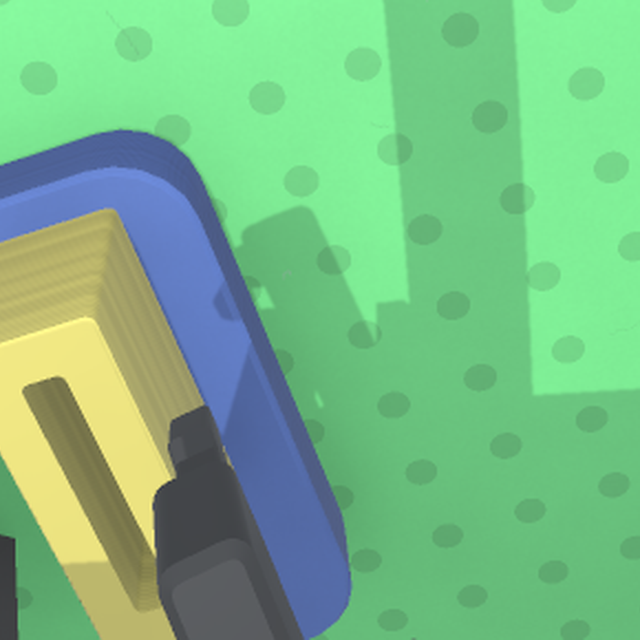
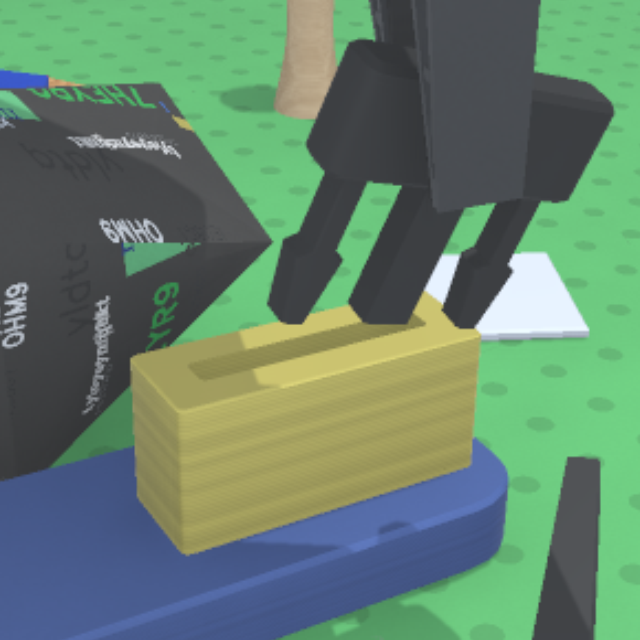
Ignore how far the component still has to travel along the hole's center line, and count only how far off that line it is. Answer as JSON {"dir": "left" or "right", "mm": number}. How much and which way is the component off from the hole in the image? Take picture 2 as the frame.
{"dir": "right", "mm": 9}
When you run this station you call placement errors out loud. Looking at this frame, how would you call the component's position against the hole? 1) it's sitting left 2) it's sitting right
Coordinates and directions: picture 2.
2
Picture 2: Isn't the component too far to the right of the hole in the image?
Yes
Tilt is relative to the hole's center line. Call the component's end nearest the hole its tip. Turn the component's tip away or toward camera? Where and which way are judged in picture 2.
toward
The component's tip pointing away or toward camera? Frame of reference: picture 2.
away
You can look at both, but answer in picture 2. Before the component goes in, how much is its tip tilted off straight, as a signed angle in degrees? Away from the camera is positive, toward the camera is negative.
+2.4°
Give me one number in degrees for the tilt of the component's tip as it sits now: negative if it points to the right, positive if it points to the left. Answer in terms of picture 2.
+20.7°
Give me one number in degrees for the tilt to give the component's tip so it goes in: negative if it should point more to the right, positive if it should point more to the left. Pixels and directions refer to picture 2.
-20.7°
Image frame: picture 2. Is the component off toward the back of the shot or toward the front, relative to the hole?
Toward the front
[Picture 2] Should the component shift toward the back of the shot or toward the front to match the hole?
Toward the back
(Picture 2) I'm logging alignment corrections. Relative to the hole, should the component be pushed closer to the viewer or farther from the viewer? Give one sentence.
It should be pushed farther from the viewer.
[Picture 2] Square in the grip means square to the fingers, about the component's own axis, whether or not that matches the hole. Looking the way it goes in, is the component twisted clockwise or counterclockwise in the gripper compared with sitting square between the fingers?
It's twisted counterclockwise in the gripper.
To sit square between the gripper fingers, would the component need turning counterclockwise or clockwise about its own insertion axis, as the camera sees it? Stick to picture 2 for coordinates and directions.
Clockwise
